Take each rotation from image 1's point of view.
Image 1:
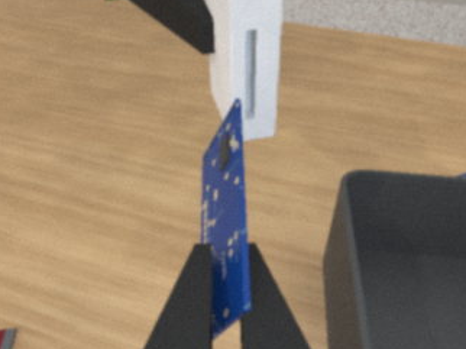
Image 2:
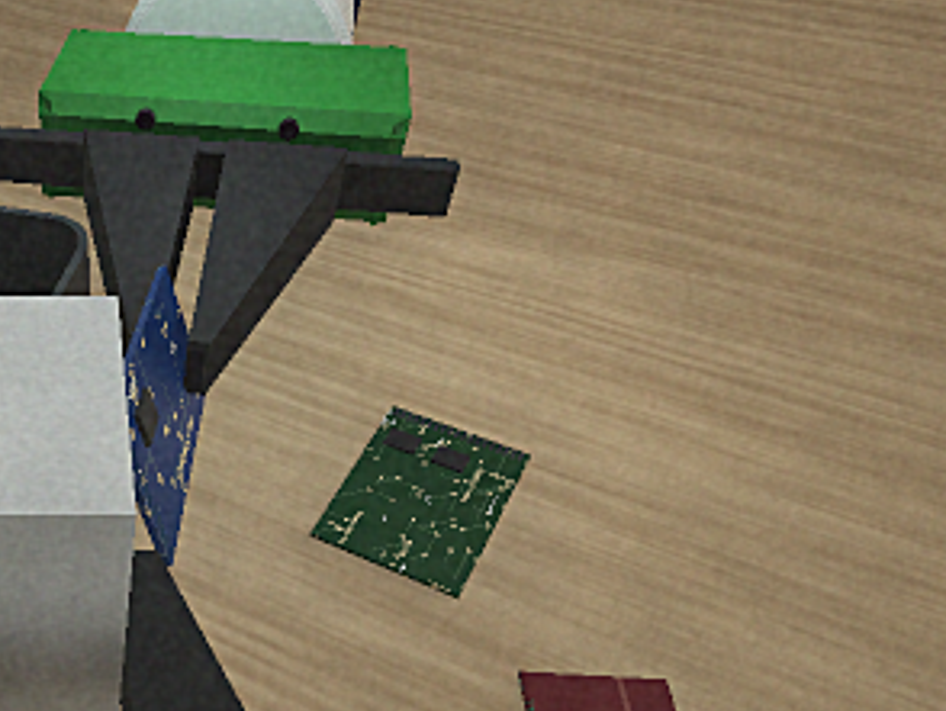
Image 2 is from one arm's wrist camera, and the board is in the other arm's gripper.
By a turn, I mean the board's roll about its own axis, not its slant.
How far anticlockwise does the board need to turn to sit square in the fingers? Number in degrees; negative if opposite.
24
